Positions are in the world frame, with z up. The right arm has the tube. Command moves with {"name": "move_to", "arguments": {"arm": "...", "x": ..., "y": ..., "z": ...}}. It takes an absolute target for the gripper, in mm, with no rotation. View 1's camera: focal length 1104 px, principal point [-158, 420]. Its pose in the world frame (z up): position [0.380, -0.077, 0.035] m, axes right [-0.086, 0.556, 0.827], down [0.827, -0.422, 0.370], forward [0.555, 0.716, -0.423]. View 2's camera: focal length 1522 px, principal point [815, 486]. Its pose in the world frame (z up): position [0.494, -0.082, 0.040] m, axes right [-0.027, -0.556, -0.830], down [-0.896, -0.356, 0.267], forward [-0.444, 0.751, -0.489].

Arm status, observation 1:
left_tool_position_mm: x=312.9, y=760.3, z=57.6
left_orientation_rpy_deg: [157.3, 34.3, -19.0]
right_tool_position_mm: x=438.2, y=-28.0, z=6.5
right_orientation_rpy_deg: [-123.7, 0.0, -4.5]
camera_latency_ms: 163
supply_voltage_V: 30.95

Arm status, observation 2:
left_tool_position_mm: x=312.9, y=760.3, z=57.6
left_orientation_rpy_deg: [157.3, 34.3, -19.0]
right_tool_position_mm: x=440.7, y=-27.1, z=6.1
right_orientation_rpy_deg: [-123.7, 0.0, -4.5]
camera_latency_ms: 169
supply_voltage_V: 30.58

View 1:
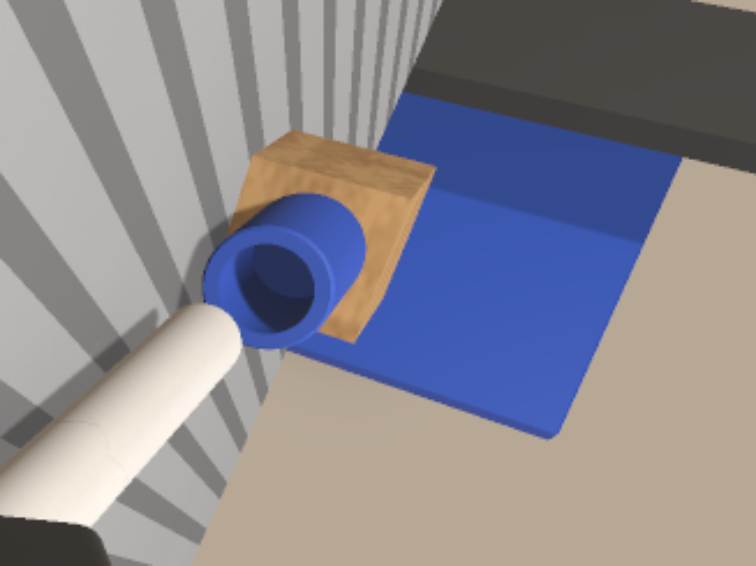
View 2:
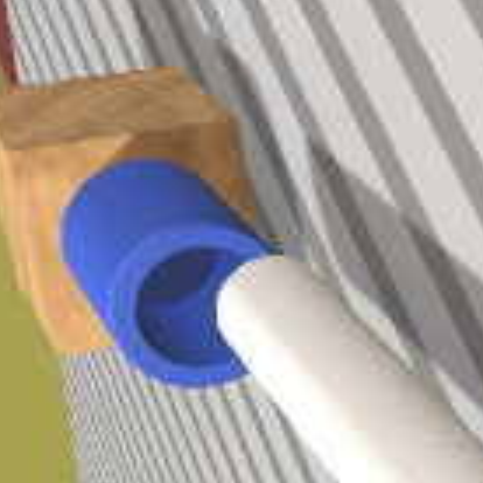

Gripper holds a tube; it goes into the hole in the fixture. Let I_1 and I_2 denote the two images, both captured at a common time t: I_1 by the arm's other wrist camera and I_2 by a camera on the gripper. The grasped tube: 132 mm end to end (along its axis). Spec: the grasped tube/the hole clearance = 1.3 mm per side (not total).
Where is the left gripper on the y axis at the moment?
760.3 mm
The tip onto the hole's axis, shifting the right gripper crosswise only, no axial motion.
{"name": "move_to", "arguments": {"arm": "right", "x": 436.3, "y": -26.8, "z": 9.5}}
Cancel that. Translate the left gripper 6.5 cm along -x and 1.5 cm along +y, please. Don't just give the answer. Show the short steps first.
Now at x=312.9, y=760.3, z=57.6
Move by x=-65.0, y=15.0, z=0.0
x: 312.9 - 65.0 = 247.9
y: 760.3 + 15.0 = 775.3
z: 57.6 + 0.0 = 57.6
=> {"name": "move_to", "arguments": {"arm": "left", "x": 247.9, "y": 775.3, "z": 57.6}}
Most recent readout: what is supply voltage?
30.58 V
